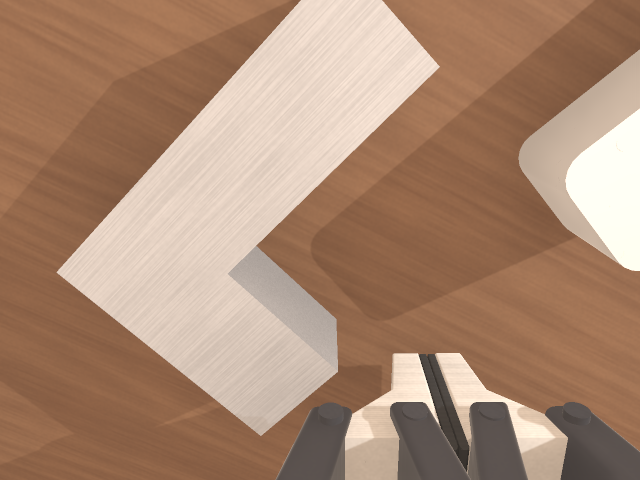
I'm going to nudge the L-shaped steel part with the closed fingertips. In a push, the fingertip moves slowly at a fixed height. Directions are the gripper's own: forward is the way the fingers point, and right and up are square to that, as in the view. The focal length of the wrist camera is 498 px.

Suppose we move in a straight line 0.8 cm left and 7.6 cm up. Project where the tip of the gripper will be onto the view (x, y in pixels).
[404, 24]

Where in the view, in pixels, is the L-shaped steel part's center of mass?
[246, 217]

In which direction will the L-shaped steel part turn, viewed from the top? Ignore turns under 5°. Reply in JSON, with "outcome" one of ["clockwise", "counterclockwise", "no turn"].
{"outcome": "counterclockwise"}
